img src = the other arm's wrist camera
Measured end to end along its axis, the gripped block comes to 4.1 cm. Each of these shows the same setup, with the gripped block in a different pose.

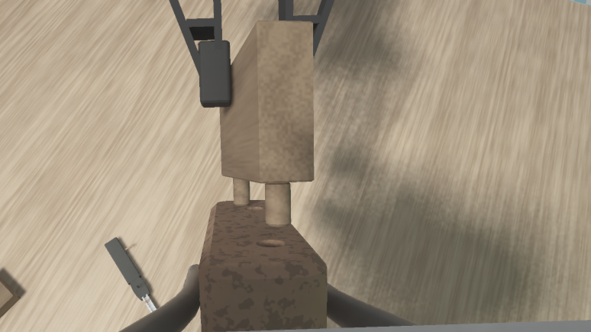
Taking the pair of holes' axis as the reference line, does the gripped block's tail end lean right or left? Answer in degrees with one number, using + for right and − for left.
0
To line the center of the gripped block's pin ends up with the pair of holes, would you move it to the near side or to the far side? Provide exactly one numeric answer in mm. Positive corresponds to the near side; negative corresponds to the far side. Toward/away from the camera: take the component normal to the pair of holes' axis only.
+6.7
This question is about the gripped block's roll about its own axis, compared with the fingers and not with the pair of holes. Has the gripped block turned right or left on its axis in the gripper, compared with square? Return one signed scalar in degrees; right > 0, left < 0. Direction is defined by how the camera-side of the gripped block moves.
+8
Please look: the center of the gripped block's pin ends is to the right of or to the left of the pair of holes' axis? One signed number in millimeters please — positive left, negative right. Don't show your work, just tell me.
+1.1
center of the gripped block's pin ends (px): (256,213)
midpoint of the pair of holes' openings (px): (260,222)

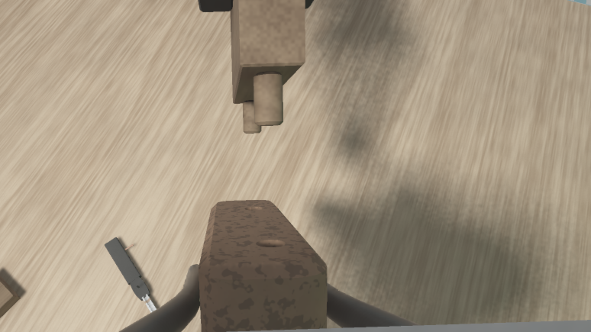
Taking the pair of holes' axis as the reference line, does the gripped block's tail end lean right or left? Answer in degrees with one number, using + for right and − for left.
0
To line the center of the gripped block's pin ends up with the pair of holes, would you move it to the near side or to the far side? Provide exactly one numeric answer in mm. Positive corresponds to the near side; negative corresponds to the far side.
0.0
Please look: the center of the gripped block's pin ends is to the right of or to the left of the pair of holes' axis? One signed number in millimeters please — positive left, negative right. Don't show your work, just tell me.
0.0
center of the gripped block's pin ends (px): (258,130)
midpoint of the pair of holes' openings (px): (260,222)

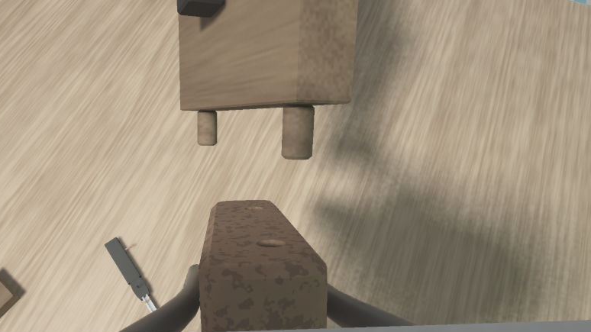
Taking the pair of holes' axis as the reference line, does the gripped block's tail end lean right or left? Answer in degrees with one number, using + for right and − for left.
+2
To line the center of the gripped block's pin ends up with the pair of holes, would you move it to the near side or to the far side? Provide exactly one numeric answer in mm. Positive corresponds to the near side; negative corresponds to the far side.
-7.0
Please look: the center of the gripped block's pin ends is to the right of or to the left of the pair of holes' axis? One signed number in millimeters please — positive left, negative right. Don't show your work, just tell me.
+4.1
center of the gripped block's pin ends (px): (242,150)
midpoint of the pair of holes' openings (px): (260,222)

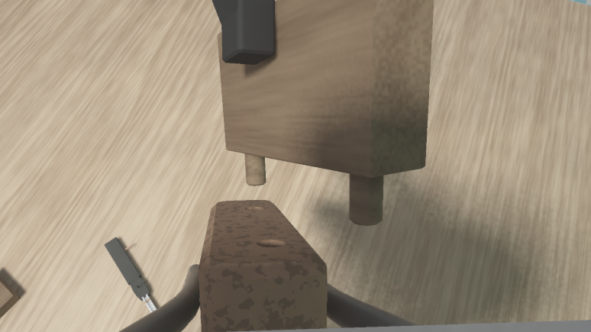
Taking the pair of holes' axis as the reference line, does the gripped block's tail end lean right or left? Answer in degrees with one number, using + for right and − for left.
-2
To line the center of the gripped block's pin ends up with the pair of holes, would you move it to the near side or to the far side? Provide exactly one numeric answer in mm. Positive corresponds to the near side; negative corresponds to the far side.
-9.1
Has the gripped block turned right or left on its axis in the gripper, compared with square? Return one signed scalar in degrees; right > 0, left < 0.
0
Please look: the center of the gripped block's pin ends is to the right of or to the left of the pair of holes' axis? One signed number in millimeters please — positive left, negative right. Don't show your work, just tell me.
-9.3
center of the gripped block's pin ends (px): (298,198)
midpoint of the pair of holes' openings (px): (260,222)

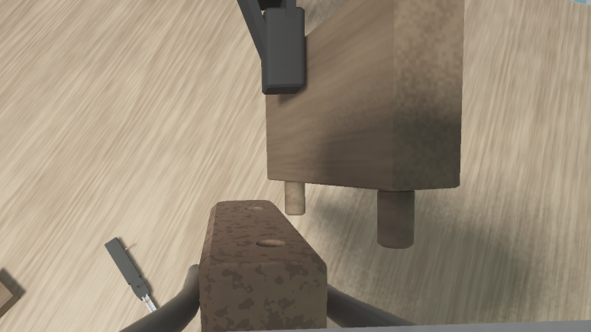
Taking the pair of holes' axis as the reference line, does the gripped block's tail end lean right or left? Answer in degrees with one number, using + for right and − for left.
-1
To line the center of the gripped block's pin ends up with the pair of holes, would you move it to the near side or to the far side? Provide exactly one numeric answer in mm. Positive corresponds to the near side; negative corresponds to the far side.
-11.7
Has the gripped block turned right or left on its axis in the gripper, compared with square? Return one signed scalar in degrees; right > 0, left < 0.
+12
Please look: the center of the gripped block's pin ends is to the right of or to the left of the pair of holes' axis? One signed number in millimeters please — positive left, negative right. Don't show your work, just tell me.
-17.0
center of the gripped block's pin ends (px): (332,226)
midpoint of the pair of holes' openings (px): (260,222)

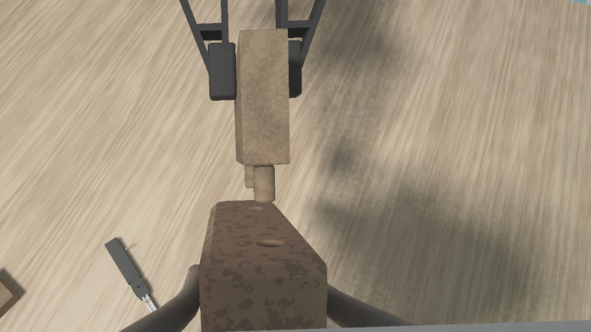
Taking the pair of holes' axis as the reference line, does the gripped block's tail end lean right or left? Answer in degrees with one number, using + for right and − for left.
0
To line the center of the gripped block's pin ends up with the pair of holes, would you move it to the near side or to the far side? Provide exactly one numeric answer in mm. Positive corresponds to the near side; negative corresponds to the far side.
+22.9
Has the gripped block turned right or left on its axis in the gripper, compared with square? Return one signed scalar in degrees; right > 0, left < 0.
0
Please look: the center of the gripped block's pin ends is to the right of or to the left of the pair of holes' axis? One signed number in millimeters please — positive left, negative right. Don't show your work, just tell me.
+0.7
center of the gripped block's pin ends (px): (257,193)
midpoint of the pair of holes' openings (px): (260,222)

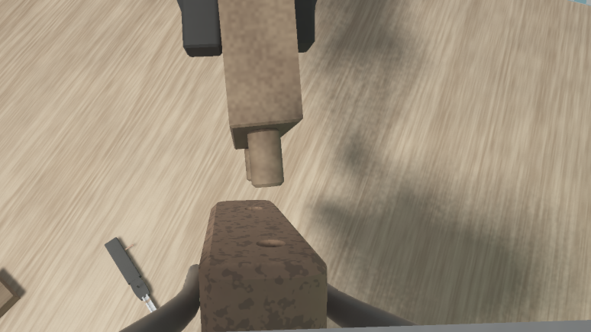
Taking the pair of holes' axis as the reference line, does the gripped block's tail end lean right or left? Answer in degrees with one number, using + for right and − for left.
-4
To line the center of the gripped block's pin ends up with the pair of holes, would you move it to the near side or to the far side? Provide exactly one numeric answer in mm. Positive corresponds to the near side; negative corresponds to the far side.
-10.2
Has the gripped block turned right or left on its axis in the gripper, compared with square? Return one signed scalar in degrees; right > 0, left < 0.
0
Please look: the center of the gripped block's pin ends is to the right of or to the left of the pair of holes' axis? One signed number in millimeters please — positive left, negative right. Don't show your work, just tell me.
-0.3
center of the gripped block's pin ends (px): (261,182)
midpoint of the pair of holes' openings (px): (260,222)

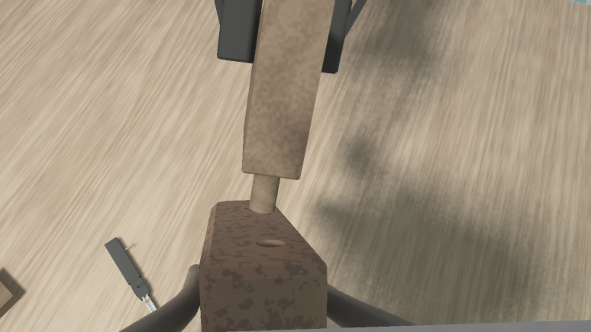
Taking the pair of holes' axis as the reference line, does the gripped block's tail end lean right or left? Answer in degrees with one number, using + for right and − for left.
+10
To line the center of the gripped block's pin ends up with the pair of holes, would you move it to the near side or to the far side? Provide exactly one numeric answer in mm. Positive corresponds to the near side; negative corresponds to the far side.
+5.4
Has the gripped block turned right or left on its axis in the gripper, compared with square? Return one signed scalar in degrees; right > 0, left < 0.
+10
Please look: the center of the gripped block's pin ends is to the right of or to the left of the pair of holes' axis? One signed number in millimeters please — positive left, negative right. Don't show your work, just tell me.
+0.4
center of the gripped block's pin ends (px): (258,182)
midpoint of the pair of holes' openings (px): (260,222)
